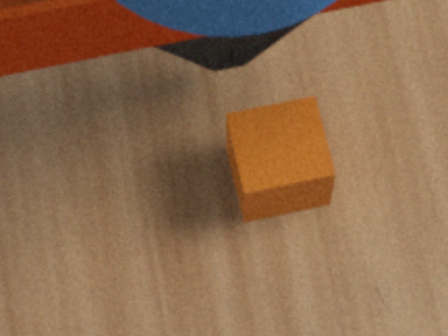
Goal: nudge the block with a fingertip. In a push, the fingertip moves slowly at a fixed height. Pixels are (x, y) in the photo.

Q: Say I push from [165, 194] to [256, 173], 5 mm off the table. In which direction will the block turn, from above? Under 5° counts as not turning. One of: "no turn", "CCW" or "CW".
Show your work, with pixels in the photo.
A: In the photo, it goes mostly right.
The center of mass is at [278, 160]. Projected to the push's height, it's at [278, 168].
The push's line passes through the center of mass.
Pushing right, through the center of mass, slides it with almost no turn.
Answer: no turn
